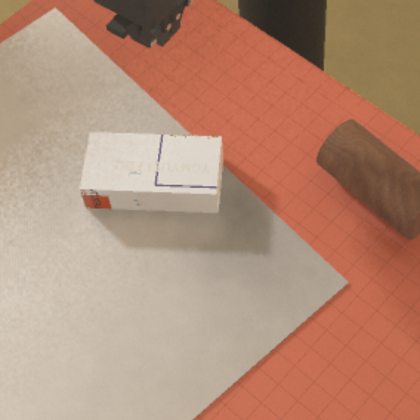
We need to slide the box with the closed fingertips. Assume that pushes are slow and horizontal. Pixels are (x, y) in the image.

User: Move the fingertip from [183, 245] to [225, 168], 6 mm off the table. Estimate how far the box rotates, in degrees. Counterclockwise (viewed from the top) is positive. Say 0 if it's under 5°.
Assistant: 40
